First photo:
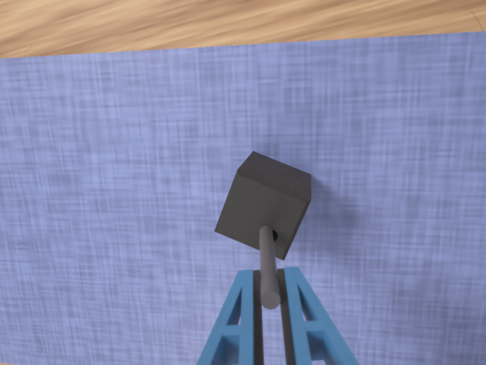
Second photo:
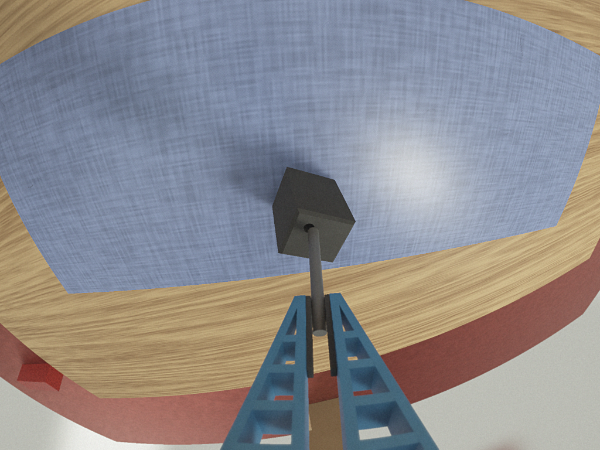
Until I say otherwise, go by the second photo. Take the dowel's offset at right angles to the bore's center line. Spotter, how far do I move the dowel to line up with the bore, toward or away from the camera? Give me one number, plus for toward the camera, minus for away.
+2.5 mm

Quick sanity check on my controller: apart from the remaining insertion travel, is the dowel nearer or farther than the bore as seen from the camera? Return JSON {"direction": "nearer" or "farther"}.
{"direction": "farther"}

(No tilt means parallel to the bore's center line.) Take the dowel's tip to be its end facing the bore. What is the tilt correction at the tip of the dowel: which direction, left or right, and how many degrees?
Left, 8°

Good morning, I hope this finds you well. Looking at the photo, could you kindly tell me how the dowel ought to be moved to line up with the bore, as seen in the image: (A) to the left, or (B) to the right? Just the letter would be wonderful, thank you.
A

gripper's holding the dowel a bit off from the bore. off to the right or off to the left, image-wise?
to the right

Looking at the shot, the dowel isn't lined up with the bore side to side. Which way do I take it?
Left
